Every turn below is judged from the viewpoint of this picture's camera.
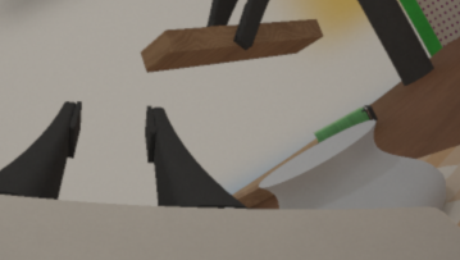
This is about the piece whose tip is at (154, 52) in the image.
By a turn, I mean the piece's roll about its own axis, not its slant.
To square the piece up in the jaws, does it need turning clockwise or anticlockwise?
clockwise
